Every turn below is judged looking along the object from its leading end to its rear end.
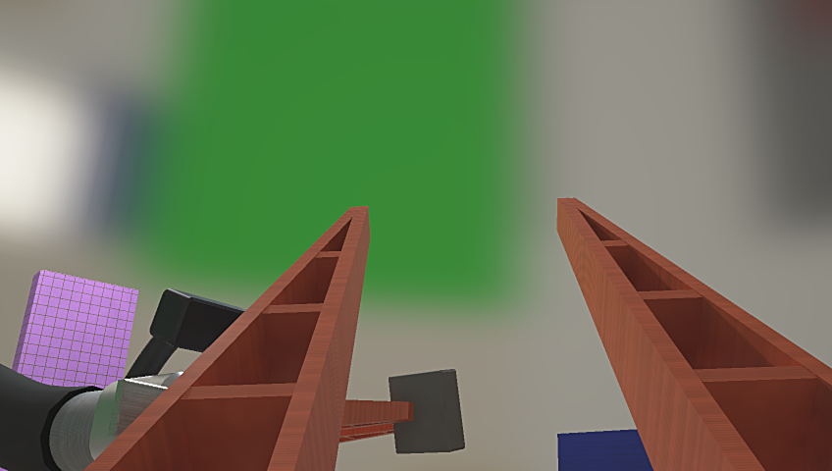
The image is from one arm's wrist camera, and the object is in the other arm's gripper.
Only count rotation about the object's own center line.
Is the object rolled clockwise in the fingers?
No
